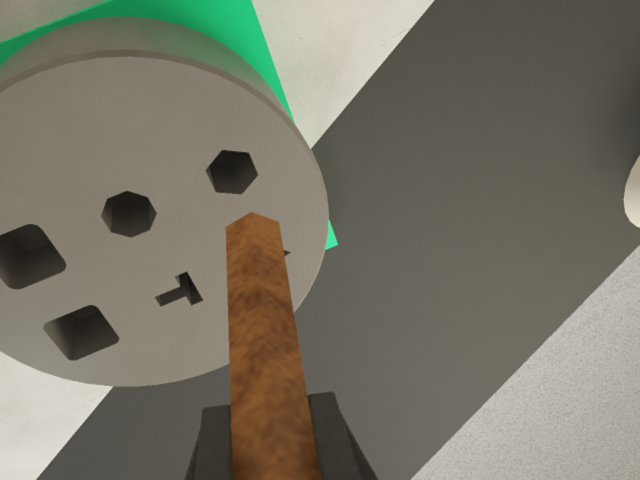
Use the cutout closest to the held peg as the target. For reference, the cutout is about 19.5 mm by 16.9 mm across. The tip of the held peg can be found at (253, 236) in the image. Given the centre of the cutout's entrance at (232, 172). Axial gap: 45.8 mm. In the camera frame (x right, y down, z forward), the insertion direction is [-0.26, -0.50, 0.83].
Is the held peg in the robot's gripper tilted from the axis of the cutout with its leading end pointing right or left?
right
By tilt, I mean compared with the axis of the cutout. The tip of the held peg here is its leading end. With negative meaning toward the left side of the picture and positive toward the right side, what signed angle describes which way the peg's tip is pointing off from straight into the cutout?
+7°
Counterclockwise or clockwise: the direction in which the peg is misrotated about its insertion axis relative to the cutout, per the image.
clockwise
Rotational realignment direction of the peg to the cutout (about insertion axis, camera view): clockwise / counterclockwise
counterclockwise
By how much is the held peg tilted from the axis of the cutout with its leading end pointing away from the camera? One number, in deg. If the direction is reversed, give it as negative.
-3
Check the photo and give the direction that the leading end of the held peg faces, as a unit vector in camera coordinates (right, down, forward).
[-0.14, -0.58, 0.80]
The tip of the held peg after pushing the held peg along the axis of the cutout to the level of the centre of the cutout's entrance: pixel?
(232, 173)
